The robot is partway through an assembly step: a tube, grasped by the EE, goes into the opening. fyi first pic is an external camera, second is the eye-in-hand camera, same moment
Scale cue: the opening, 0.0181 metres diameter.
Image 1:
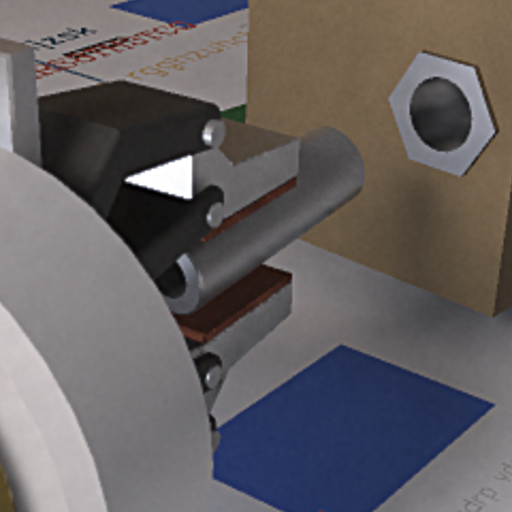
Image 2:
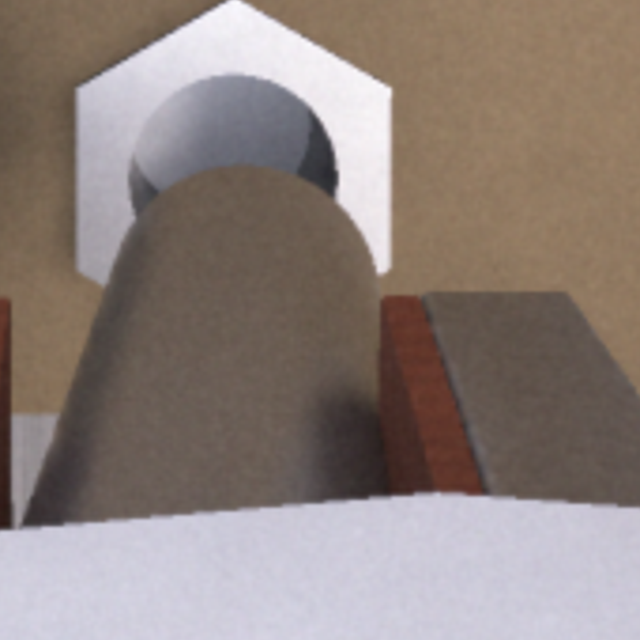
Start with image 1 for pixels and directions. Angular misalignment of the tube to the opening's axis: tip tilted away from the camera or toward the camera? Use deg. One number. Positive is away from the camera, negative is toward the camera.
0.5
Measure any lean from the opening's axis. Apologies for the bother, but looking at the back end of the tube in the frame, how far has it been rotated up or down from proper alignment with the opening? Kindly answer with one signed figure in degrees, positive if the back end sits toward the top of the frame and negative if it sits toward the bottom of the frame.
-7.5°
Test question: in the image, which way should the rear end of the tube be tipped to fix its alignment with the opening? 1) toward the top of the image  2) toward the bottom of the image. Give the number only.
1
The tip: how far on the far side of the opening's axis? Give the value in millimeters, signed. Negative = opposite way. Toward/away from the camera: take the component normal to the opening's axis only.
1
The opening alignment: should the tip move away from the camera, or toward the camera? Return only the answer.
Toward
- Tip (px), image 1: (331, 164)
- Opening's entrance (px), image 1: (440, 114)
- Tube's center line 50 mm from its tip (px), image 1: (185, 262)
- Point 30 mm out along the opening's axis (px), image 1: (364, 146)
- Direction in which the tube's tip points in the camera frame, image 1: [0.57, -0.49, 0.66]
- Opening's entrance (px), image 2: (233, 179)
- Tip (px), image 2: (244, 297)
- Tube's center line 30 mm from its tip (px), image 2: (216, 491)
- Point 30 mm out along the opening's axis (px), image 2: (254, 262)
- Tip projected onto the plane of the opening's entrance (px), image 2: (218, 175)
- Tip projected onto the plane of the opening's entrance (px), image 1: (438, 119)
